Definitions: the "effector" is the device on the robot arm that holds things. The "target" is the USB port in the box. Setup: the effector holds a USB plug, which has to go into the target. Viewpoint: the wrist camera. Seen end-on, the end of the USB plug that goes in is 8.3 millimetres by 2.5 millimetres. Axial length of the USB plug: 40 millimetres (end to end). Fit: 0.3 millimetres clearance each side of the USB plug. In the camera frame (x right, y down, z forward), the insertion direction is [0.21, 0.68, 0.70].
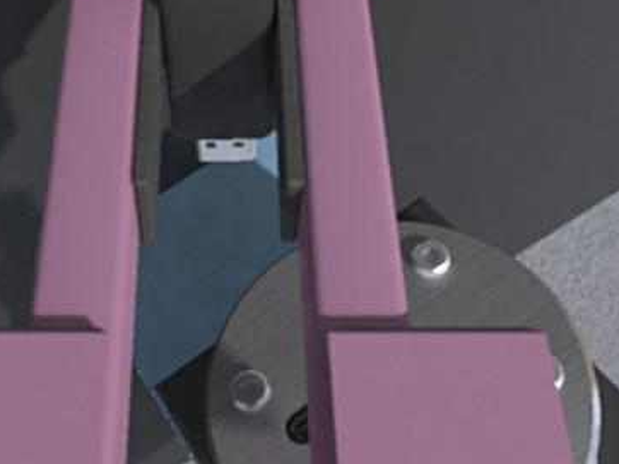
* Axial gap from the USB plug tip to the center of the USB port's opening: 44 mm
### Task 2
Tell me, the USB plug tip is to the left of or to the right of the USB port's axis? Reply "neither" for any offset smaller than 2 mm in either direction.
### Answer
neither
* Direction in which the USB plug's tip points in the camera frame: [0.05, 0.76, 0.65]
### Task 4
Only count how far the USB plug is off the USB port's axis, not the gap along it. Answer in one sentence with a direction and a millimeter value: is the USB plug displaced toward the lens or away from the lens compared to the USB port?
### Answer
It is displaced 18 mm away from the lens.
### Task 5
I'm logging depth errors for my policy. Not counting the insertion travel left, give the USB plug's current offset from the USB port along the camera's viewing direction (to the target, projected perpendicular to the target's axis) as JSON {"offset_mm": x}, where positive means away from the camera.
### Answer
{"offset_mm": 18}
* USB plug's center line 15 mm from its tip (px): (220,72)
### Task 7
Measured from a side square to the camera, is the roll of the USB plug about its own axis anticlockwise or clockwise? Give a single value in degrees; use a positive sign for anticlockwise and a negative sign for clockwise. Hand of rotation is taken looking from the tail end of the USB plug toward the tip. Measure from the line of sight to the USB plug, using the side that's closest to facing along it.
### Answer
-4
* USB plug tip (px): (226,155)
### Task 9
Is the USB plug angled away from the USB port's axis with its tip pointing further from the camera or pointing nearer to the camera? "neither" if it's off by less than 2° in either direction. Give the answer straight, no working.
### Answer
Nearer
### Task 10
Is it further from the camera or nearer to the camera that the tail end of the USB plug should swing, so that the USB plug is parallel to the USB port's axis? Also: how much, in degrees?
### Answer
3° nearer
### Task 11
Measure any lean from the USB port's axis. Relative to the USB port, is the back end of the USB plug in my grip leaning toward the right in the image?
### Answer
Yes
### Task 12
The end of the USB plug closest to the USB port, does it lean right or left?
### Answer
It leans left.
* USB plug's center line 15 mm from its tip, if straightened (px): (200,83)
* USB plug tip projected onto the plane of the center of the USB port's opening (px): (281,312)
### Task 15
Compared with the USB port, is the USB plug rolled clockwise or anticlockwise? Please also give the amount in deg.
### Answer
33° clockwise
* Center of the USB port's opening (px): (317,416)
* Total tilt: 11°
